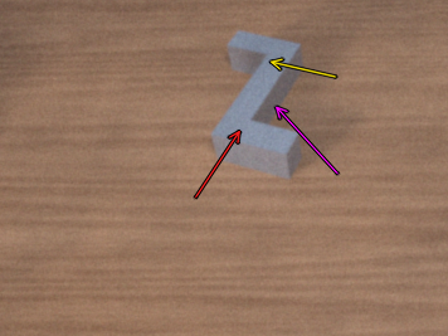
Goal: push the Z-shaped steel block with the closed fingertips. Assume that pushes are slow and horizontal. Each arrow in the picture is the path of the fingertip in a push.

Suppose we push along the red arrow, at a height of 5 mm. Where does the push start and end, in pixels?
From (195, 197) to (239, 131)

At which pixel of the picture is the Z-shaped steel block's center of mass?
(262, 98)

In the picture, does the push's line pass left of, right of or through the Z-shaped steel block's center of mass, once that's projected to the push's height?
Through it

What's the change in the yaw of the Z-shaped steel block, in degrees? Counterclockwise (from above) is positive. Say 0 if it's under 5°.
0
